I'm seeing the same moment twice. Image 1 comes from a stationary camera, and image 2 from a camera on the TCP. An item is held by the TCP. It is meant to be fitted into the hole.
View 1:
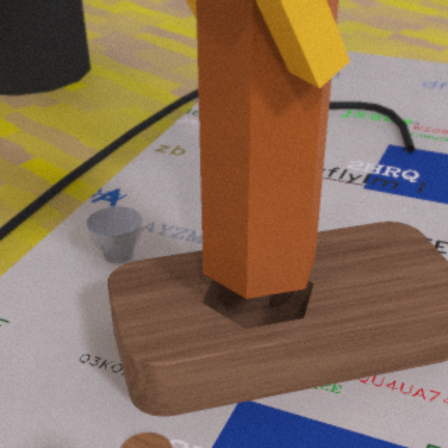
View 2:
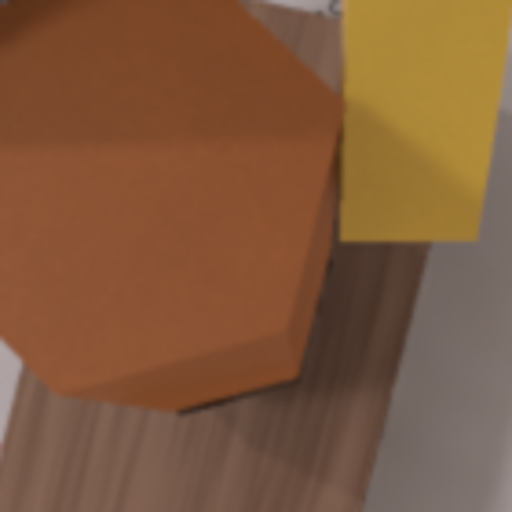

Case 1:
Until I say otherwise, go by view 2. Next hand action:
It's lined up and straight, so slide it straight in.
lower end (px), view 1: [260, 264]
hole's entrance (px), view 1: [258, 292]
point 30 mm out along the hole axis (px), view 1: [261, 210]
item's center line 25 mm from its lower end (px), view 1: [262, 192]
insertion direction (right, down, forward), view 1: [0.02, 0.77, 0.64]
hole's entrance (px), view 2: [211, 294]
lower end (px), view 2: [204, 286]
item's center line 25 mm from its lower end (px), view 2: [188, 264]
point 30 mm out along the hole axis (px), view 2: [194, 268]
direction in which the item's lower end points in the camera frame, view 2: [0.00, -0.03, 1.00]
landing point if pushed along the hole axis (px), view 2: [210, 294]
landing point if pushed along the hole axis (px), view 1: [259, 293]
